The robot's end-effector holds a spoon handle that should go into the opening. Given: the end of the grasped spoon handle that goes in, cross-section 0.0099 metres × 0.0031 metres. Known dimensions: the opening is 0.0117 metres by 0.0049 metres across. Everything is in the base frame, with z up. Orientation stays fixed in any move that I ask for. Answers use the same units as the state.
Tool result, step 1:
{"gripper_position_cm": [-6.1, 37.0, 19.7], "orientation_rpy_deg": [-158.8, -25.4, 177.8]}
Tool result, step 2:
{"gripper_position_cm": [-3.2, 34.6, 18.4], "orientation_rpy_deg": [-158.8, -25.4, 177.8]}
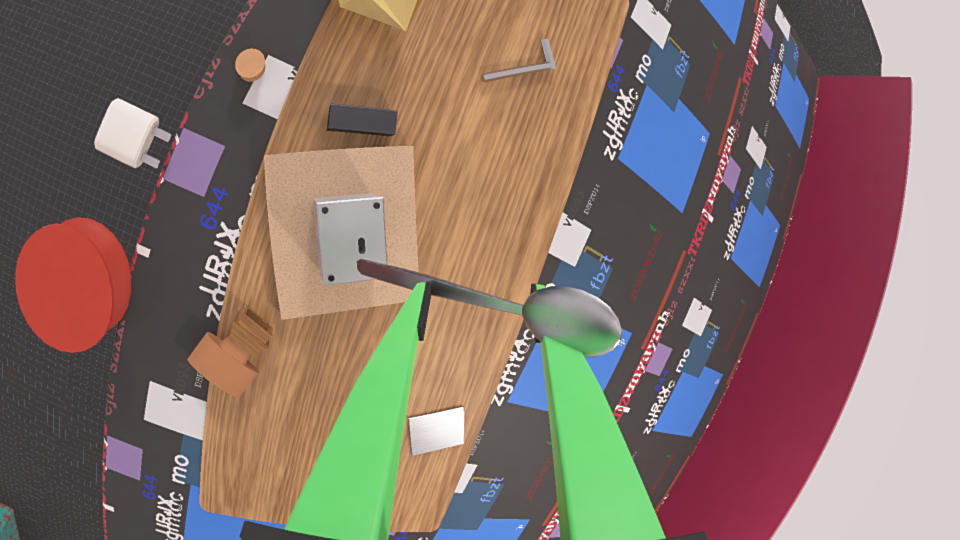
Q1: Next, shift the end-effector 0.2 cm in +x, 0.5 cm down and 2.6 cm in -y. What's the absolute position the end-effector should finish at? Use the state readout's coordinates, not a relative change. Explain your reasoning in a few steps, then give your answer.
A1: Now at [-3.2, 34.6, 18.4]
Move by [0.2, -2.6, -0.5]
x: -3.2 + 0.2 = -3.0
y: 34.6 - 2.6 = 32.0
z: 18.4 - 0.5 = 17.9
So: [-3.0, 32.0, 17.9]

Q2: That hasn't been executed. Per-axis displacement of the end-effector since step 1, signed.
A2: [2.9, -2.4, -1.3]

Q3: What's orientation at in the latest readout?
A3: [-158.8, -25.4, 177.8]
